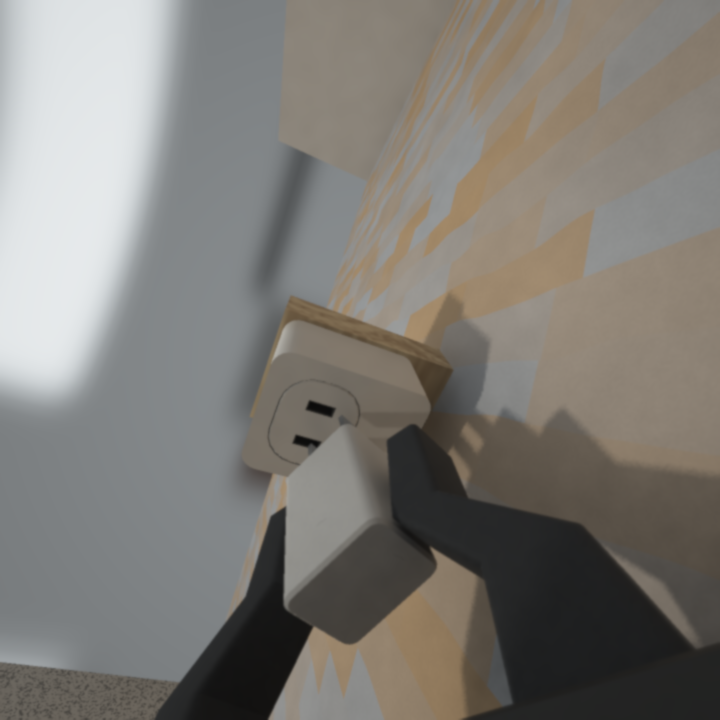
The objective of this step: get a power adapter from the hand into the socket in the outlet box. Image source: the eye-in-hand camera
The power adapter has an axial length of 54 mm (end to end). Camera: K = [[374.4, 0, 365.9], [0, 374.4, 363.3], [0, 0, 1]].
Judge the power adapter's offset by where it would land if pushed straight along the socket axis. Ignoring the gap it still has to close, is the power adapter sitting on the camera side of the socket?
No
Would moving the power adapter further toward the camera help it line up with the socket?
Yes
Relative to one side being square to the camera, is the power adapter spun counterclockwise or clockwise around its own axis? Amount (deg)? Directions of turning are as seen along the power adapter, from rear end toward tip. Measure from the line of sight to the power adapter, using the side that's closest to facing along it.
34.0° counterclockwise
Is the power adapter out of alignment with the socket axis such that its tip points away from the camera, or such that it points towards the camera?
away
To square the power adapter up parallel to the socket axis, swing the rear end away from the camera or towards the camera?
away
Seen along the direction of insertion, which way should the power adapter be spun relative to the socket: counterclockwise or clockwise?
It should be spun counterclockwise.
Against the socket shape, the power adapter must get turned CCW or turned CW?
CCW
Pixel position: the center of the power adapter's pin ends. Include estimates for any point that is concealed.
[331, 436]
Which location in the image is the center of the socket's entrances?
[313, 426]
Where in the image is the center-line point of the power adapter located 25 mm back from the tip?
[342, 485]
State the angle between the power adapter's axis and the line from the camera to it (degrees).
27.9
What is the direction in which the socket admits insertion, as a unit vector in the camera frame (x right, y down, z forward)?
[-0.09, -0.41, 0.91]
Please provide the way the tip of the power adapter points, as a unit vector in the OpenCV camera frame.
[-0.18, -0.28, 0.94]
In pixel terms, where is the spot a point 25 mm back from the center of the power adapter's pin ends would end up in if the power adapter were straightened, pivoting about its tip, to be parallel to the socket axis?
[332, 497]
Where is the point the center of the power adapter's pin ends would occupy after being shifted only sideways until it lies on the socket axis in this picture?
[313, 430]
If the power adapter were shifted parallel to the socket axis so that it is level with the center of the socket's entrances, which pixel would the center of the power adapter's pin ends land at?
[331, 431]
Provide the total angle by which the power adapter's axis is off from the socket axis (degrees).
9.5
